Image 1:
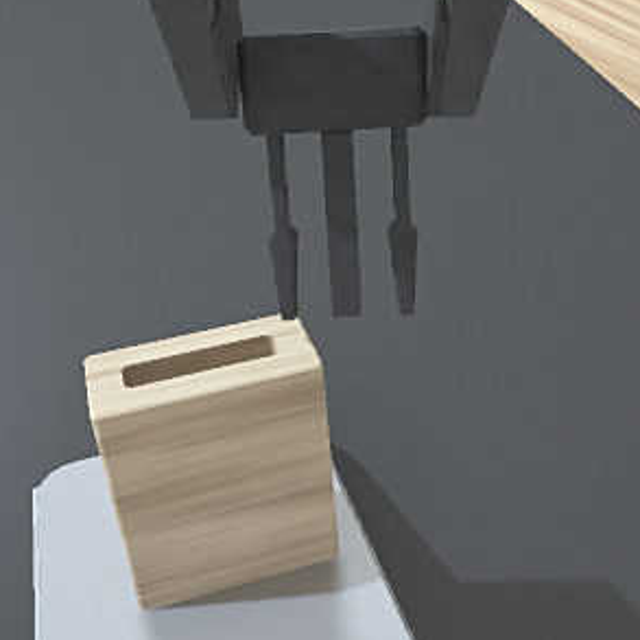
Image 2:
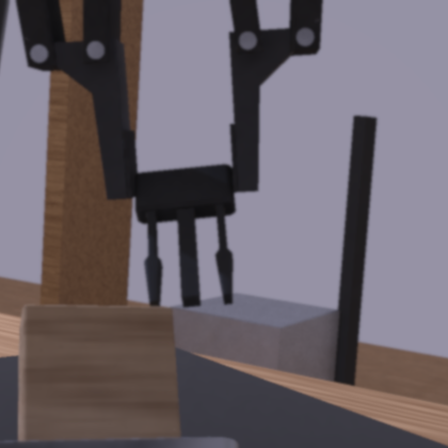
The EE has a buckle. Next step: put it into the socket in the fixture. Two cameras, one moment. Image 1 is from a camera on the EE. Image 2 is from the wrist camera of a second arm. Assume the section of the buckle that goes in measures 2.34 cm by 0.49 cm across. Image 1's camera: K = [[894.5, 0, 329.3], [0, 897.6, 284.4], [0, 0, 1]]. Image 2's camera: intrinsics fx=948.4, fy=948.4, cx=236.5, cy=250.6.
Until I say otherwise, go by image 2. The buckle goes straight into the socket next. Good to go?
Not yet. Swing the buckle's rear end 11.5° nearer to the camera, pivoting on its tip. Roll it 17.6° anticlockwise, as seen from its rear end. Move the buckle 24.2 mm to the left and 2.8 mm nearer to the camera. Then push it straight in.
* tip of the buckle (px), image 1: (347, 312)
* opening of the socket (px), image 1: (200, 360)
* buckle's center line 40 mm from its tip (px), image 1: (332, 56)
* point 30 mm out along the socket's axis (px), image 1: (171, 187)
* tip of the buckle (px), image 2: (191, 302)
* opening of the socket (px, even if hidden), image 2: (95, 319)
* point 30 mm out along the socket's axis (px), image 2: (92, 212)
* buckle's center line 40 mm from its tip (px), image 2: (184, 184)
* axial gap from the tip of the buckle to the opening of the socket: 4.0 mm
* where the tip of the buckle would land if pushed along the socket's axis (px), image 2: (192, 317)
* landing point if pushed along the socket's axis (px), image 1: (349, 333)

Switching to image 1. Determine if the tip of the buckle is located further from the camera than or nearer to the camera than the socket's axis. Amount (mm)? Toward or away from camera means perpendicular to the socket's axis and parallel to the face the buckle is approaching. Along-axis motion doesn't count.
further, 2.5 mm

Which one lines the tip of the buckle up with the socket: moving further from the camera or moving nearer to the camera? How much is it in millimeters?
nearer, 2.5 mm
